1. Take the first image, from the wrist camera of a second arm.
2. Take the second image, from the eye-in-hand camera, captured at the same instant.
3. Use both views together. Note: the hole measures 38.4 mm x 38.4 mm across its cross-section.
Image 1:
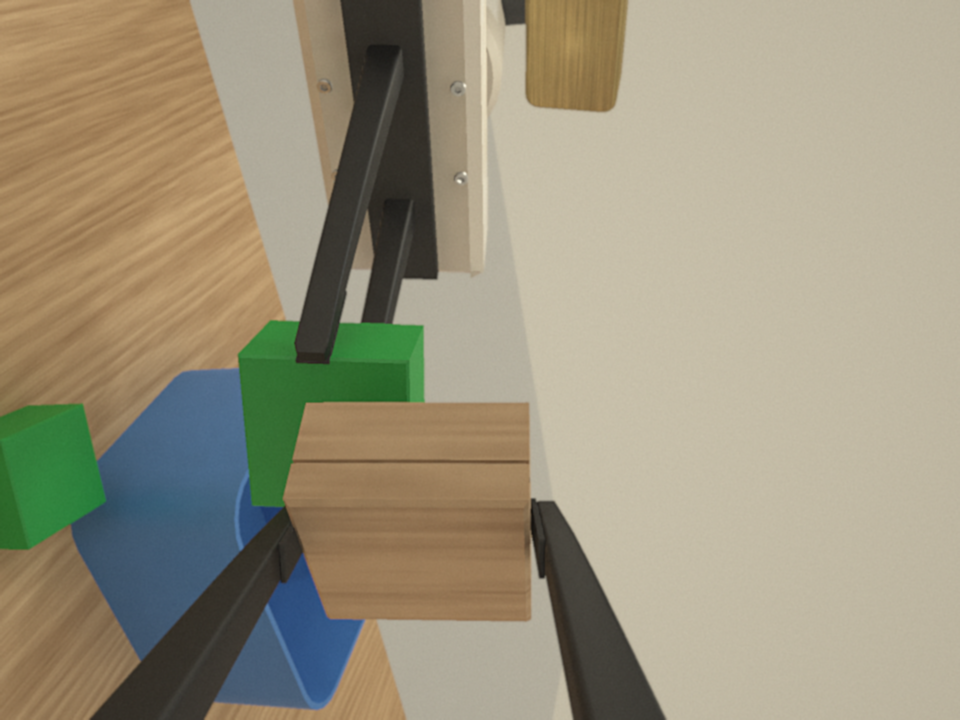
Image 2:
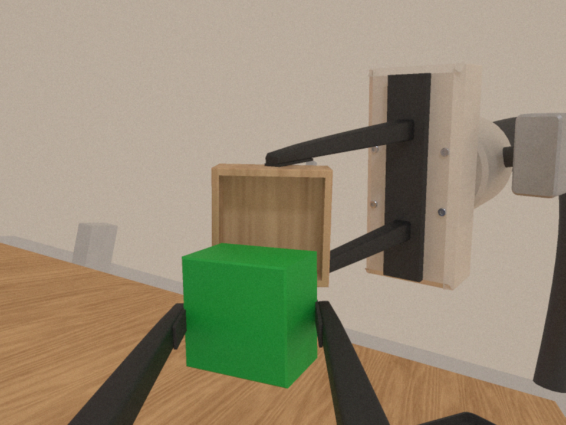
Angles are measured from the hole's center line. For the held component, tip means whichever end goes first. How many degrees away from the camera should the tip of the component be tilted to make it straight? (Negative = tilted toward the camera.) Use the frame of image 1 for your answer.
25°

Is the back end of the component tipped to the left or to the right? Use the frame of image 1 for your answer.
right

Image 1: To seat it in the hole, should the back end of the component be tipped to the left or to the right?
left

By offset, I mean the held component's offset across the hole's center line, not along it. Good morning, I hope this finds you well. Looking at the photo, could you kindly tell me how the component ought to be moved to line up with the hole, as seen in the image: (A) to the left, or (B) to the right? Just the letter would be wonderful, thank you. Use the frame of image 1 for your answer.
B

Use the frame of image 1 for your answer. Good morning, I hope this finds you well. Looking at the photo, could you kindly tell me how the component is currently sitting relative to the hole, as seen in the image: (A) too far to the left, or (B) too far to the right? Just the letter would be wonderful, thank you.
A

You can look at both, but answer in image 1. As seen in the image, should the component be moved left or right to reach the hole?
Right

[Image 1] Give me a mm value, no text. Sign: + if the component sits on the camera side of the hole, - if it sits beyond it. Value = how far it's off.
-5.6
